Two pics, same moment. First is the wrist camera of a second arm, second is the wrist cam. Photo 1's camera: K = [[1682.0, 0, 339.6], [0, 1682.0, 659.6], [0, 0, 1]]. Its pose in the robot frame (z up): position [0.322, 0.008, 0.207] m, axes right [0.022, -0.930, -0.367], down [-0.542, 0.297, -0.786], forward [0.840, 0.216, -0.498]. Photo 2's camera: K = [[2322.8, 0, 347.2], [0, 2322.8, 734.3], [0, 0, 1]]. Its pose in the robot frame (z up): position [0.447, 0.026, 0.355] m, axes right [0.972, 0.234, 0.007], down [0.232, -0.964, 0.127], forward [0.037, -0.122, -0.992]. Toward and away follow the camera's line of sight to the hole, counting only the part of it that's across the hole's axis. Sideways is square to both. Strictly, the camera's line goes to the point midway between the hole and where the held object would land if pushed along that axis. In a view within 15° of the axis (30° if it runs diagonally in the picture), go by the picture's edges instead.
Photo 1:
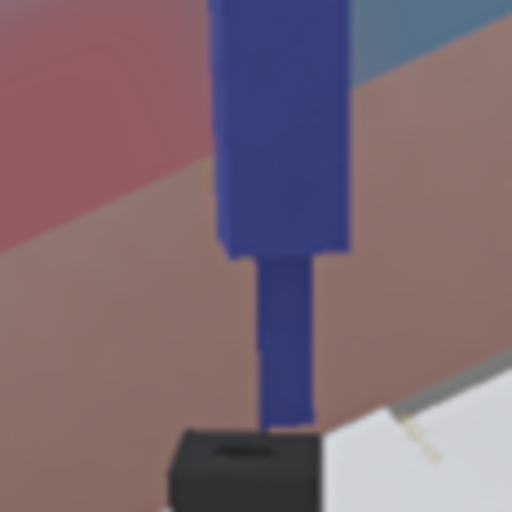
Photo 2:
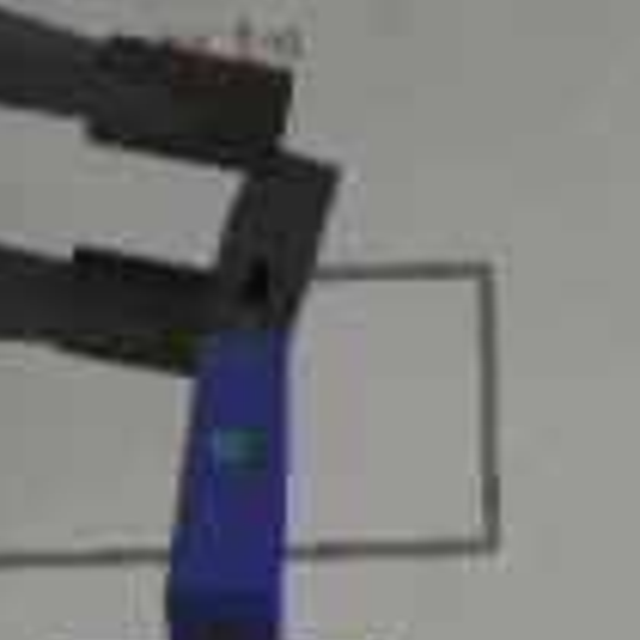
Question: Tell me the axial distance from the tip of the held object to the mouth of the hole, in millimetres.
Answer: 2.0 mm

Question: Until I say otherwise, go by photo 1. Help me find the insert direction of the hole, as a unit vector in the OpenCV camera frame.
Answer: [0.01, 0.84, 0.54]

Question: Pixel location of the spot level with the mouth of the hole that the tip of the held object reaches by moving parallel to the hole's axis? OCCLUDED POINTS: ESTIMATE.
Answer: (286,449)

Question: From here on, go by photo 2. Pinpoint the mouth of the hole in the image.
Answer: (257,286)

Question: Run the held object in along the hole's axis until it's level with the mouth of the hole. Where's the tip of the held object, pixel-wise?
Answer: (252,321)

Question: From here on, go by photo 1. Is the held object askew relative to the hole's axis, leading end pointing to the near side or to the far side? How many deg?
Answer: near side, 5 deg

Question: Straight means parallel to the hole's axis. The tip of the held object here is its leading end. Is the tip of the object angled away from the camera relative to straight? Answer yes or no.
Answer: no

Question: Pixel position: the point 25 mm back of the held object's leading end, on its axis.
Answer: (279,78)

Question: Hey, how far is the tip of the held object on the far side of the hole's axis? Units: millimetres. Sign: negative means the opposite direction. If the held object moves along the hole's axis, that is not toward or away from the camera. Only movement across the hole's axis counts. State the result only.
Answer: 0.1

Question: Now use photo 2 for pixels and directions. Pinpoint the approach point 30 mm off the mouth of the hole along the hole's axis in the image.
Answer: (209,410)

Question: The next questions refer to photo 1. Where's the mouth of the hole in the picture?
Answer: (246,450)

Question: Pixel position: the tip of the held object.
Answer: (285,425)

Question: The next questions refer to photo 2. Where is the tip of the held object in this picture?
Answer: (250,328)

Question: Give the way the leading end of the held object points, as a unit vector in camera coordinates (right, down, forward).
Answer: [-0.01, -0.49, 0.87]

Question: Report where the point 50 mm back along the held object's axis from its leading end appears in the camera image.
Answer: (228,590)

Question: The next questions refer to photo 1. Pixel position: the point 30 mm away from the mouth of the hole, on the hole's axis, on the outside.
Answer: (229,38)

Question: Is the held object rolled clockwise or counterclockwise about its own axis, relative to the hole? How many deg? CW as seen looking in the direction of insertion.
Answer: Hard to tell from this view: somewhere between 11 deg counterclockwise and 40 deg counterclockwise. A closer look or another angle would help.

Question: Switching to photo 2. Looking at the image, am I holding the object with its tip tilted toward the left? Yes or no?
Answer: Yes

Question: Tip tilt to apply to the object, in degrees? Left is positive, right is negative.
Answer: -5°
